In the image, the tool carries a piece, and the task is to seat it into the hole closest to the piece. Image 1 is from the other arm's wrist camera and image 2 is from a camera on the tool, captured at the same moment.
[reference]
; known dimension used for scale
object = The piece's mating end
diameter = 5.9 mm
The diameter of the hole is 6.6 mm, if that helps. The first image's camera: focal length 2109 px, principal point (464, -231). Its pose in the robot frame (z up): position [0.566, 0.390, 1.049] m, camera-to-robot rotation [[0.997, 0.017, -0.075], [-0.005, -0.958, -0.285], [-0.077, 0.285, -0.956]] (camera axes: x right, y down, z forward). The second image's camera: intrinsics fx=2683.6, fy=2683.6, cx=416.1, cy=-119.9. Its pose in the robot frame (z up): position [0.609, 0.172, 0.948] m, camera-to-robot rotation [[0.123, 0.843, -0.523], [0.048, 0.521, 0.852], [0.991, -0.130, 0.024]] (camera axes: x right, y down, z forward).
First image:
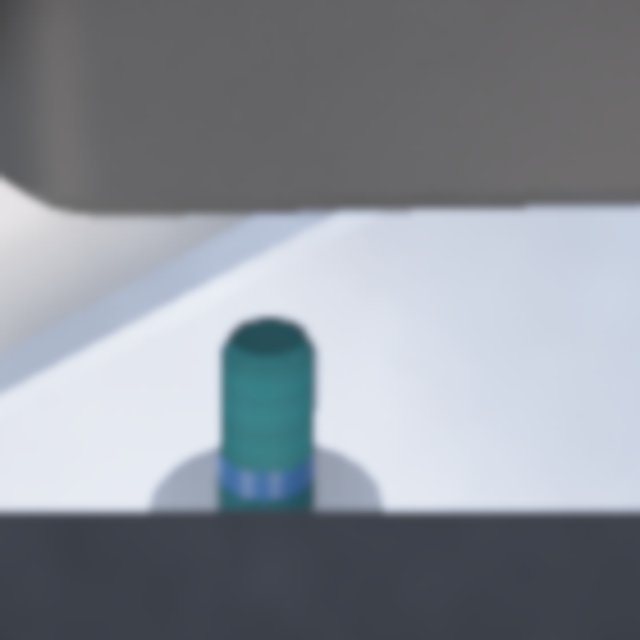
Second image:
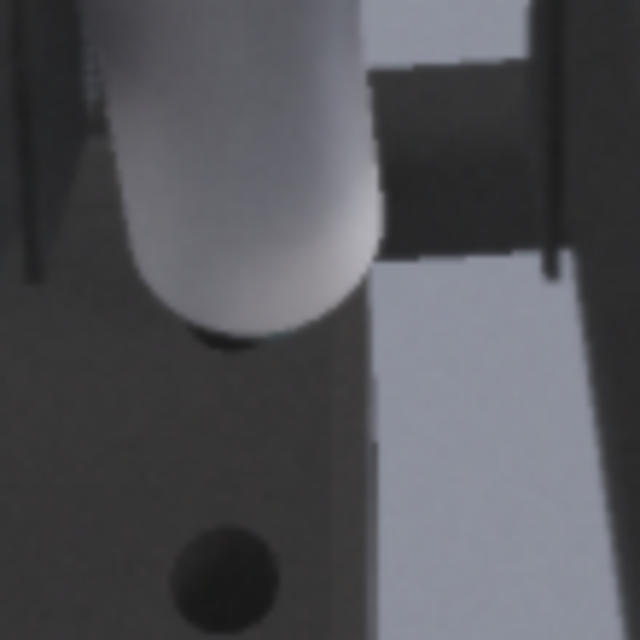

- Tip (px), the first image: (268, 335)
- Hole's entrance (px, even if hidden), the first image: (196, 167)
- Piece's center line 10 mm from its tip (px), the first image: (266, 483)
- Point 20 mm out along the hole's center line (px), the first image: (207, 465)
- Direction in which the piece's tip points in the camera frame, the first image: [0.03, -0.97, -0.25]
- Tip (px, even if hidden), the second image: (267, 303)
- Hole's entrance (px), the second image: (233, 302)
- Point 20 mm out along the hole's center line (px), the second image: (212, 165)
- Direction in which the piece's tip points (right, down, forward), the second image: [0.01, 0.56, 0.83]
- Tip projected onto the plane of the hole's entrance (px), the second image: (275, 363)
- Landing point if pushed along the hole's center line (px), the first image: (264, 186)

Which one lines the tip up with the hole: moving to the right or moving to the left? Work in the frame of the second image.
Left

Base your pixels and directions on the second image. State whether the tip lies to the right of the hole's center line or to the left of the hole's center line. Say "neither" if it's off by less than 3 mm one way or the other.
neither

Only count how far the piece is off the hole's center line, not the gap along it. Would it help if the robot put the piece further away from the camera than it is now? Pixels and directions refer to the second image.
Yes

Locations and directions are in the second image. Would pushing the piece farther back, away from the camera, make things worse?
No

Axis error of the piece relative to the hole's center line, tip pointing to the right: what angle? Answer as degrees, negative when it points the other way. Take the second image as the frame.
0

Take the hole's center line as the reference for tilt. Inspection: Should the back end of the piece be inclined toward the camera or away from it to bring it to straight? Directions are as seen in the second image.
The back end should be inclined 2° toward the camera.

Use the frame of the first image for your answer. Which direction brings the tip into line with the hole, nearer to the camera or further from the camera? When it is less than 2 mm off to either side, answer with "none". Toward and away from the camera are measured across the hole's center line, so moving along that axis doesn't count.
Further

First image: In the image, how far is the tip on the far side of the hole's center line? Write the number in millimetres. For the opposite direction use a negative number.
-3.1
